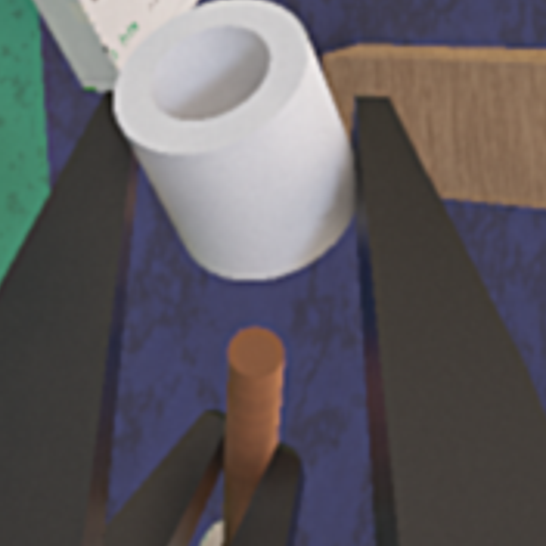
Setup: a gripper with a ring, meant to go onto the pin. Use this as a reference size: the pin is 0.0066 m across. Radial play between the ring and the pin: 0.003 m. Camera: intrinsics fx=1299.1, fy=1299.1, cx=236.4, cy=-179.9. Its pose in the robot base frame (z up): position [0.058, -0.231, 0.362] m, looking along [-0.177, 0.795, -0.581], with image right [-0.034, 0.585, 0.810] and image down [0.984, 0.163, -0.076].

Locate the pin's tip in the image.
(256, 352)
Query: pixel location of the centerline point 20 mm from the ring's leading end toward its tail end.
(210, 71)
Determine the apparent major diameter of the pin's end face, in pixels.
56 px
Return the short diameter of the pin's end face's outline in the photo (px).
50 px
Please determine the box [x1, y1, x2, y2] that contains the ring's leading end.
[180, 124, 361, 281]
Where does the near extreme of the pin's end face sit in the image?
(254, 377)
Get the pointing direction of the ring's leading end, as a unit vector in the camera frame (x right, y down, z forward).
[0.31, 0.79, 0.54]
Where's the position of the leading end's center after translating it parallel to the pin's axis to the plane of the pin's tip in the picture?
(260, 340)
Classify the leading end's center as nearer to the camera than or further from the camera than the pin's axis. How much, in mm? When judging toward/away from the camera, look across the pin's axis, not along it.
further, 2 mm
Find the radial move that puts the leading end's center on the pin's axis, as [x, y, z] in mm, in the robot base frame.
[1.1, -1.2, 0.3]
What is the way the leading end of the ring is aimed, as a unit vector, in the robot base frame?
[0.67, 0.73, -0.12]
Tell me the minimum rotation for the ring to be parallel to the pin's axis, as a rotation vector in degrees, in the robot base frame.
[-14, 11, -8]
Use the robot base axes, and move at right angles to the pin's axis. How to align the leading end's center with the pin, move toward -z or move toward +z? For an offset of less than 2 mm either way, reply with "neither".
neither
